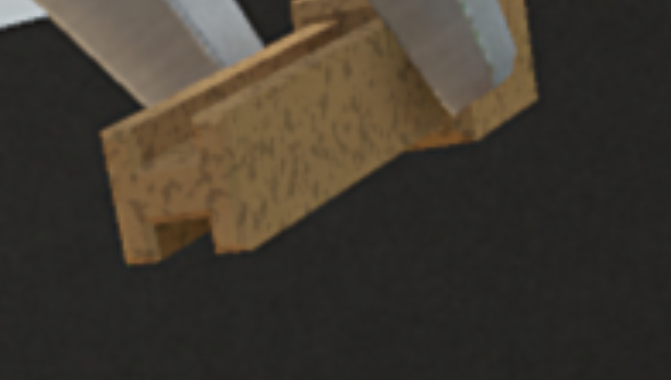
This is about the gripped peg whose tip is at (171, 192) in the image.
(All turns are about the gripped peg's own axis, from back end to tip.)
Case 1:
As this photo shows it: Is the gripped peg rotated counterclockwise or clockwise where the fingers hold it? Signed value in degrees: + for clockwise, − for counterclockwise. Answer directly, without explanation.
+25

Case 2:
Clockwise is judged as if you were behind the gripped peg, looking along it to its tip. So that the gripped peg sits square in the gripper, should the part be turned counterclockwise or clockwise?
Clockwise

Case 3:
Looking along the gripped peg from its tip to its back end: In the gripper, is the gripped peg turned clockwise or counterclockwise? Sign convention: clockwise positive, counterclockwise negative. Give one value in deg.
+25

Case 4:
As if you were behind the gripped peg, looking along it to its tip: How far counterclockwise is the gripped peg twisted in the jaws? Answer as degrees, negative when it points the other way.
+25
